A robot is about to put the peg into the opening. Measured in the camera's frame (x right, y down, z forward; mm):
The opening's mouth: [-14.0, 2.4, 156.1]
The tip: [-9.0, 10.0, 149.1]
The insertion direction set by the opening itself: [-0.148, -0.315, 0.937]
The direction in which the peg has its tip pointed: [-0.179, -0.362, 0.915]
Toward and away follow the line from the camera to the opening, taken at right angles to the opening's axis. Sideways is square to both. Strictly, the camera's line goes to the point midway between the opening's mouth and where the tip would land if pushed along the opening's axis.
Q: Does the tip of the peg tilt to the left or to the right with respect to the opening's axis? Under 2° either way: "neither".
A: neither
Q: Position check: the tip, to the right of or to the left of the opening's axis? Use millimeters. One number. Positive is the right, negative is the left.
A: +3
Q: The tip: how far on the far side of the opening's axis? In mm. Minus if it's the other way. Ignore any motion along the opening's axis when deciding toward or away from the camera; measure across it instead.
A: +6
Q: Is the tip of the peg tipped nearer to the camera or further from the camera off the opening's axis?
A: Nearer
